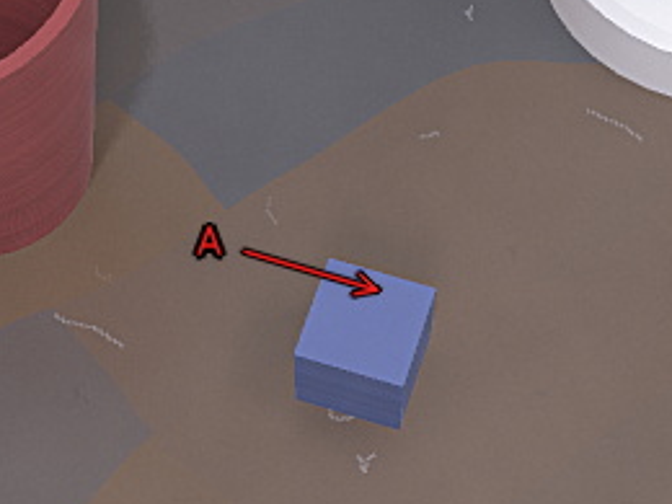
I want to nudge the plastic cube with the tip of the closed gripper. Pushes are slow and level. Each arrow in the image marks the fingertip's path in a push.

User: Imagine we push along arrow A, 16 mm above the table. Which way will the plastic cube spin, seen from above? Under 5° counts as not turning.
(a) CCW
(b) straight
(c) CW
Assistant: c

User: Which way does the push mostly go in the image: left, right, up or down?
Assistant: right

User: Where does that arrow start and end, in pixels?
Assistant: From (244, 251) to (376, 289)
